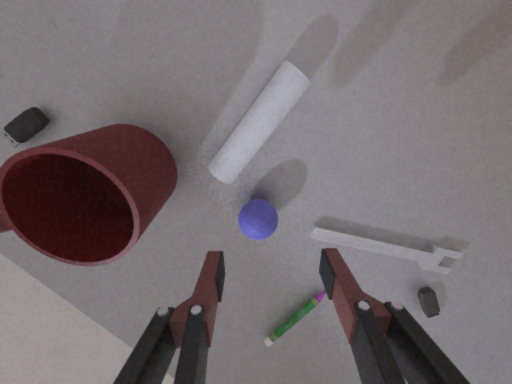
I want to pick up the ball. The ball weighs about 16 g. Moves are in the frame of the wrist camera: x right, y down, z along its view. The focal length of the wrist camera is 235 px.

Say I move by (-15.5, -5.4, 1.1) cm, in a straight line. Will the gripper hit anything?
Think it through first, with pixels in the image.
Path of the gripper's tip: (272, 261) to (48, 179)
Height above the table: 8.4 cm to 5.0 cm
After 4.6 cm, a finger hits the mug at (137, 231).
Answer: Yes
